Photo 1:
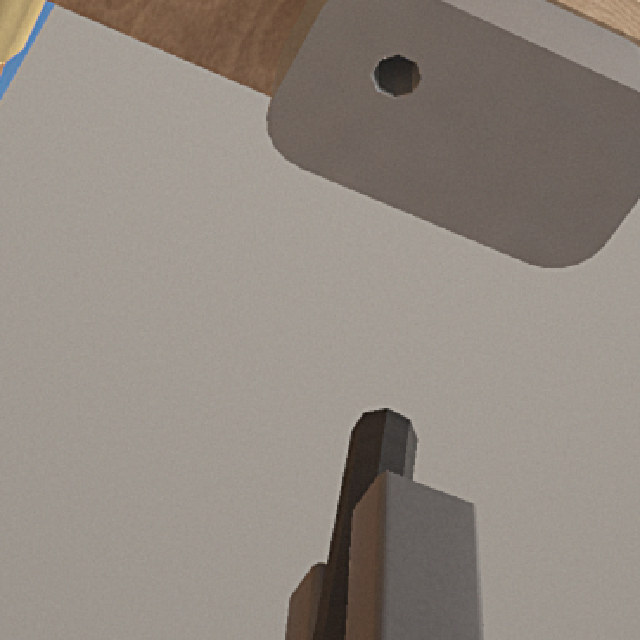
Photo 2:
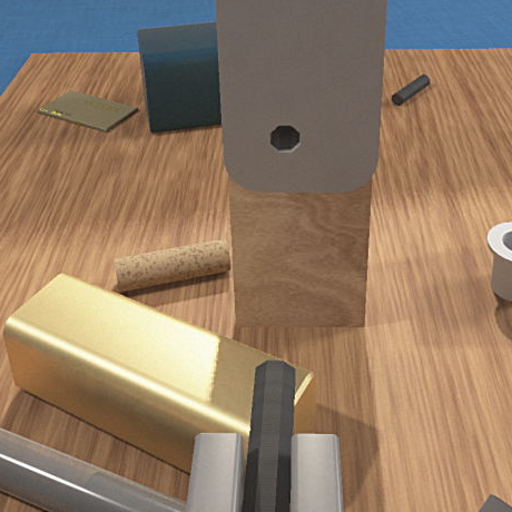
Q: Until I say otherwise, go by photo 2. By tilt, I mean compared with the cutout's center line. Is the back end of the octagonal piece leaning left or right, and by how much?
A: Left, 2°
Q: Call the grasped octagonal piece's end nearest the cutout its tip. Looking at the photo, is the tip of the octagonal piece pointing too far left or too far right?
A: It's pointing too far right.
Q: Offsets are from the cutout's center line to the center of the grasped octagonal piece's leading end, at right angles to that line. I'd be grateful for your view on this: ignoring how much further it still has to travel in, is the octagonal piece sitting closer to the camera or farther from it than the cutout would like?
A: farther
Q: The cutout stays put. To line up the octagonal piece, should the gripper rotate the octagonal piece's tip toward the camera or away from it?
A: Rotate the tip 7° away from the camera.
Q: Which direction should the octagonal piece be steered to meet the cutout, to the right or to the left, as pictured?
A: It should be steered to the right.
